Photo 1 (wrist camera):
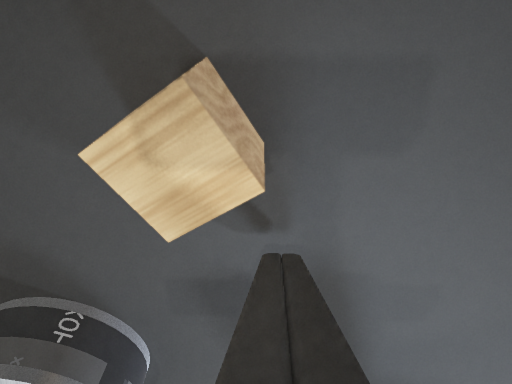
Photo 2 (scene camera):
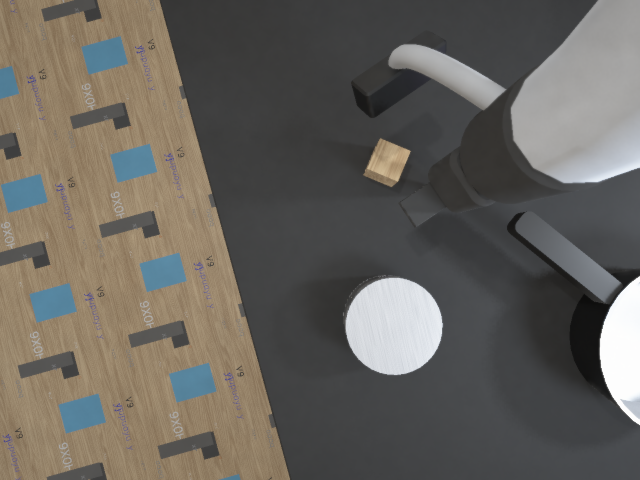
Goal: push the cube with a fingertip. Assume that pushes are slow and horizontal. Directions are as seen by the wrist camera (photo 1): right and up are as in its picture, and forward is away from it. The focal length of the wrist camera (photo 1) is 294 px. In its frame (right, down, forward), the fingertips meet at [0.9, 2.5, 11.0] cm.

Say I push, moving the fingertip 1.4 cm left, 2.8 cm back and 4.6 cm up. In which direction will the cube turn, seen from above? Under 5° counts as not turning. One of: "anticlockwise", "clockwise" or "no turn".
anticlockwise
